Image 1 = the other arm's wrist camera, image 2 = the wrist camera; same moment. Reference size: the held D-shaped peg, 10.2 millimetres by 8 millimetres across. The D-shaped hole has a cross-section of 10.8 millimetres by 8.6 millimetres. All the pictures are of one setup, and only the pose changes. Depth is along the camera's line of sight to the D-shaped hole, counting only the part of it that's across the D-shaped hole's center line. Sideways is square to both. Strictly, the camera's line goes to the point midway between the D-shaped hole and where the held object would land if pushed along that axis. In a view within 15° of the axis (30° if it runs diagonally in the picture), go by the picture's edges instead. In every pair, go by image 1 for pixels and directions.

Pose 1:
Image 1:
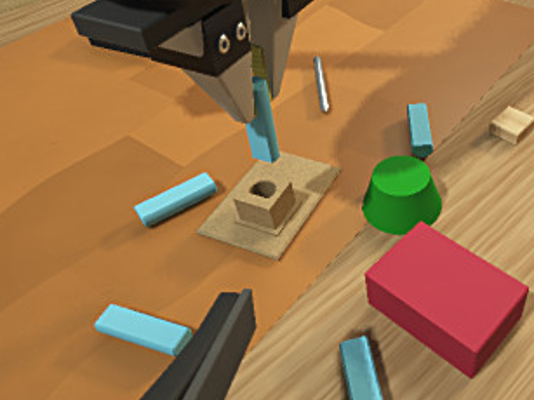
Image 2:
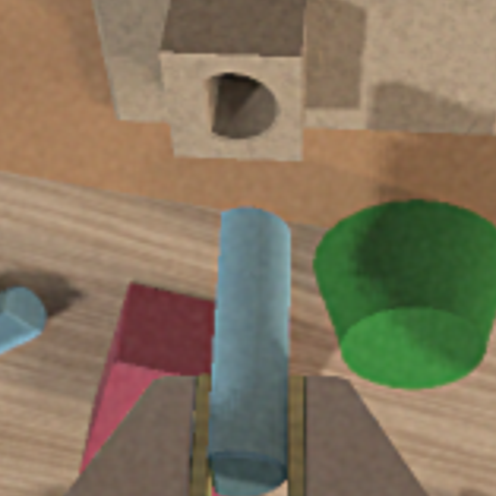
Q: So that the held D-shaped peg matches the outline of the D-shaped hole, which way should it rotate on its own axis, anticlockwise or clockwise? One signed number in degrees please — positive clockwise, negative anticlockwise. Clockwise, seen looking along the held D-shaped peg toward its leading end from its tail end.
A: 0
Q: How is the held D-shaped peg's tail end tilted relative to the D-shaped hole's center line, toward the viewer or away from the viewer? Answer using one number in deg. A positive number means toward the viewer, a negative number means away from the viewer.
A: -2
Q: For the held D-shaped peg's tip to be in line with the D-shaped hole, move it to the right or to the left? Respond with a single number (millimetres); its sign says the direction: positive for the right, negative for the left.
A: -5
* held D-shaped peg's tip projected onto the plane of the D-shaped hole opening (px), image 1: [275, 187]
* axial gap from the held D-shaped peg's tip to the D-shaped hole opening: 17 mm

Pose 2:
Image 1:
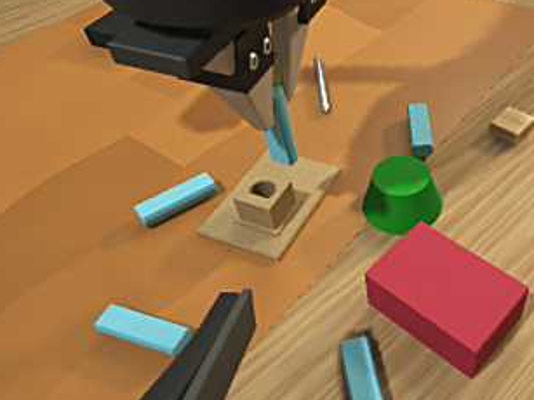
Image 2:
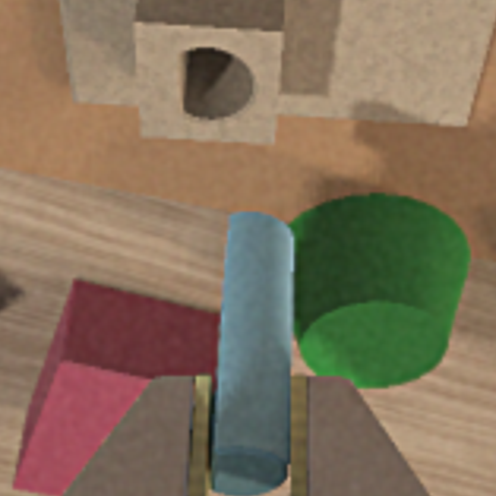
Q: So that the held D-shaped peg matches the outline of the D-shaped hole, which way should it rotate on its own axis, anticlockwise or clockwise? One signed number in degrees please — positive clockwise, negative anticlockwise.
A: -3
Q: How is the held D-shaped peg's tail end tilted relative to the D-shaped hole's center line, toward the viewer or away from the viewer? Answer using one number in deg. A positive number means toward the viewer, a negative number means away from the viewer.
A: 1
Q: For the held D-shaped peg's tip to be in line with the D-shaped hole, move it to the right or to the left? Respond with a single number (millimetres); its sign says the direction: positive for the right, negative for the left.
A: -12
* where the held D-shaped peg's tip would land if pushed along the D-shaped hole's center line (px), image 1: [291, 186]
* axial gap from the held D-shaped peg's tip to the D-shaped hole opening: 15 mm

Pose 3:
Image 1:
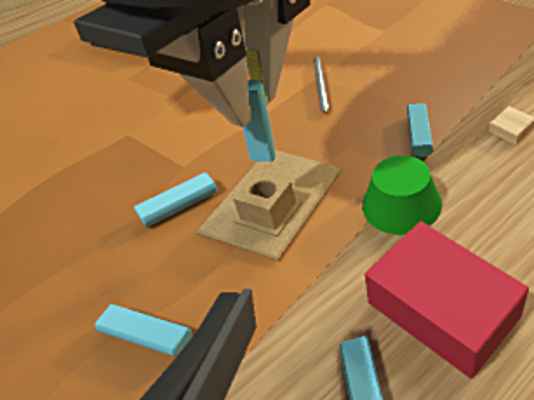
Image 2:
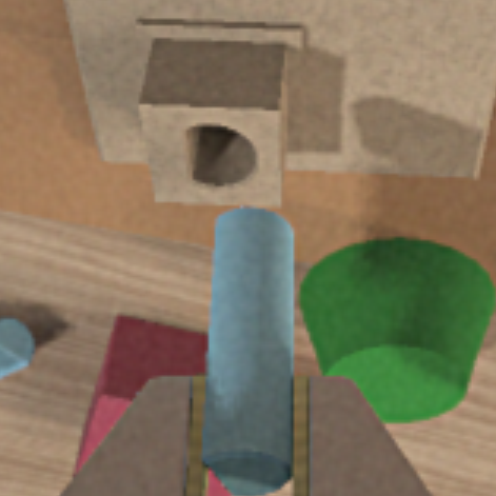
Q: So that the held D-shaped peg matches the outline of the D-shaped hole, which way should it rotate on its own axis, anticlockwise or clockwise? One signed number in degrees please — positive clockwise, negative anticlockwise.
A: 17
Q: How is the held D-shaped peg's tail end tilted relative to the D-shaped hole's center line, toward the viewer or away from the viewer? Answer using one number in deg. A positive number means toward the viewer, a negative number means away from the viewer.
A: -2
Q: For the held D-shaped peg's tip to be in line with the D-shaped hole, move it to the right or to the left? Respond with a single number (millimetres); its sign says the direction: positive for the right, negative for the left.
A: -4
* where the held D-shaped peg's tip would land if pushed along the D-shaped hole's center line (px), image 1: [269, 180]
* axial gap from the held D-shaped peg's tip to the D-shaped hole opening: 12 mm

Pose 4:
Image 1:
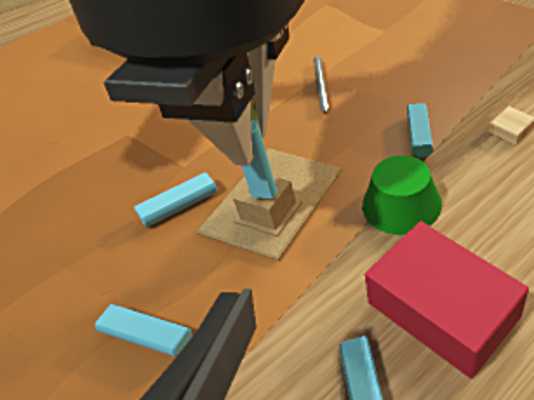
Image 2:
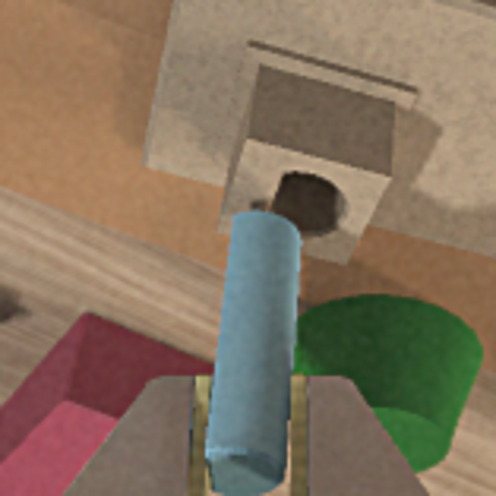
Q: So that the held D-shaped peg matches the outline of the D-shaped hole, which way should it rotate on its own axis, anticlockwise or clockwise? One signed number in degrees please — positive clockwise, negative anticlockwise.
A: 16
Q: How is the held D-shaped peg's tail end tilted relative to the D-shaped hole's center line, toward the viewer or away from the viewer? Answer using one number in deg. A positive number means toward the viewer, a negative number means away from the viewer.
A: -3
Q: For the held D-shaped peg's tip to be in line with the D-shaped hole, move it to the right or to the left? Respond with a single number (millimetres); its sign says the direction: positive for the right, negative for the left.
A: 0
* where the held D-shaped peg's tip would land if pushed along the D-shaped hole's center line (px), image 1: [266, 198]
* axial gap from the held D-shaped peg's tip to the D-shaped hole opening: 3 mm

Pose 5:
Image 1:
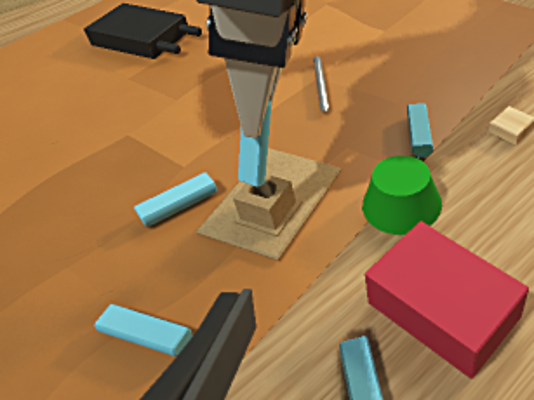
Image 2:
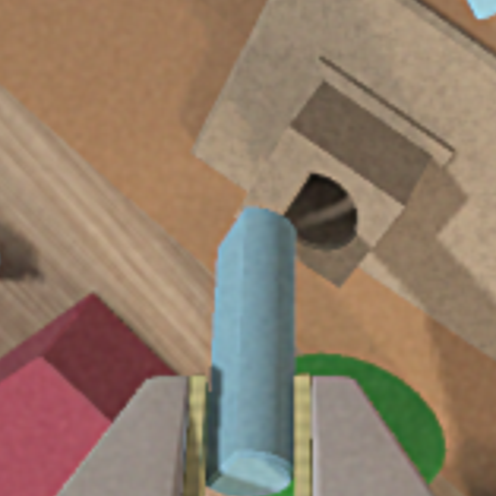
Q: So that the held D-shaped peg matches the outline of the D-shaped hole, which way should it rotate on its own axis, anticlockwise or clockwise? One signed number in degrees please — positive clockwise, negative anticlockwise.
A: -1
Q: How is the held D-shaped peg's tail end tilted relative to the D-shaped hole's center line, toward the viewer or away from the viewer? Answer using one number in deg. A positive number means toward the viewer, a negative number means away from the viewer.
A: -16
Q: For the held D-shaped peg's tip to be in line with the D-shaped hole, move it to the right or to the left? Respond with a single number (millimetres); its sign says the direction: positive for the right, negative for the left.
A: 3
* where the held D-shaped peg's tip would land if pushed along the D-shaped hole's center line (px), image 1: [256, 198]
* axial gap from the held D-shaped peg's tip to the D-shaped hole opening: 9 mm

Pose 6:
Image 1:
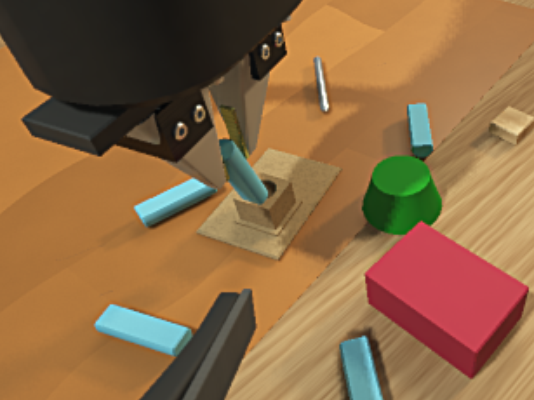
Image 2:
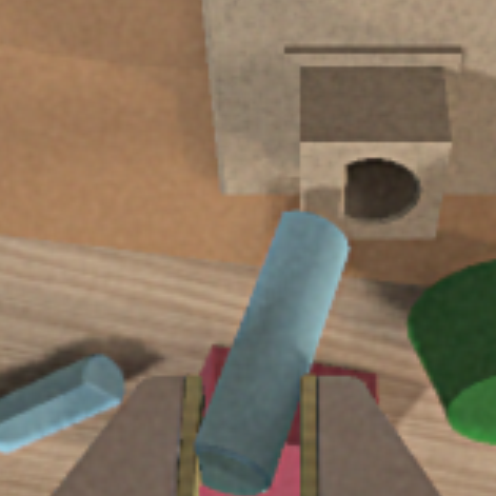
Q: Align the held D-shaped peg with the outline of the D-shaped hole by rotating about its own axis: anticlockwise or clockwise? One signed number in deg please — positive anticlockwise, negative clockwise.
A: 0
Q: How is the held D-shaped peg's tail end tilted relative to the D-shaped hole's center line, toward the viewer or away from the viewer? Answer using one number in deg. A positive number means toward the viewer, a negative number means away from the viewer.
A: 12
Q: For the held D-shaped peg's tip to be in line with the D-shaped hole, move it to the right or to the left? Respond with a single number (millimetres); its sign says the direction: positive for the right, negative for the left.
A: 3
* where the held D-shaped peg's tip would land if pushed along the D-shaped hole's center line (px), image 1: [258, 204]
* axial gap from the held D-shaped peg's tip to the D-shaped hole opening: 4 mm
